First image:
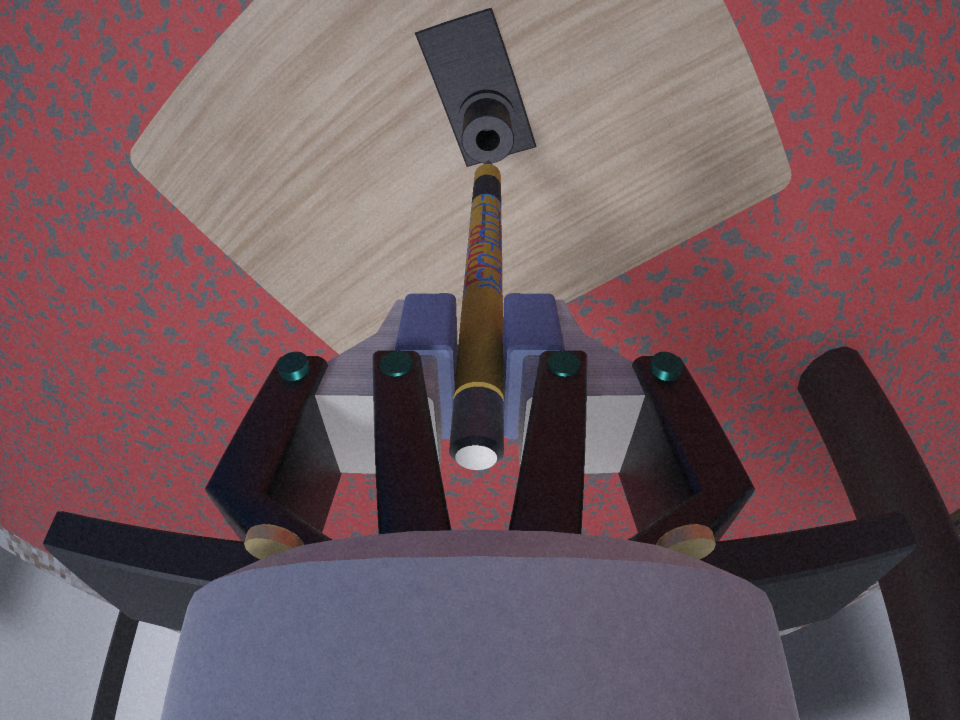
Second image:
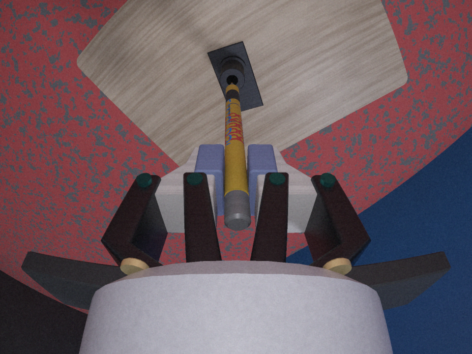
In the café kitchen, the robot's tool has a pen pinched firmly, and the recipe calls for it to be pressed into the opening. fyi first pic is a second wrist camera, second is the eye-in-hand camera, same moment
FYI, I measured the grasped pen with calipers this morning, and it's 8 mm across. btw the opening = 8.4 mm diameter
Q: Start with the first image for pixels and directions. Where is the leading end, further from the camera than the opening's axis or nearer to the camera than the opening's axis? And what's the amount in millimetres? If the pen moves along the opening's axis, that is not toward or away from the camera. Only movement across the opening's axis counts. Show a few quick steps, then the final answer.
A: The first image: leading end at (488, 161), opening at (487, 140)
The second image: leading end at (231, 83), opening at (232, 80)
Let g be the gap along the axis, d the offset away from the first image's camera, and s the offset to the right in the first image
s ≈ -0.2 mm
In the first image it looks 6.9 mm out along the axis: 0.32 g + 0.95 d = 6.9
In the second image it looks 1.9 mm out along the axis: 0.33 g - 0.94 d + 0.08 s = 1.9
Solving: g = 13.5 mm, d = 2.7 mm
So: Further, 2.7 mm
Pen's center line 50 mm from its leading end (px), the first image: (485, 233)
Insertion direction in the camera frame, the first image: [0.00, -0.68, 0.73]
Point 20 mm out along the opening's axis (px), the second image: (231, 90)
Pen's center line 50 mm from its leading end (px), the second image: (233, 117)
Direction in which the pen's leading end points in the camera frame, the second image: [-0.03, -0.66, 0.75]
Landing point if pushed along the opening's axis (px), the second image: (232, 76)
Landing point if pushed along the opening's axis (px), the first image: (487, 147)
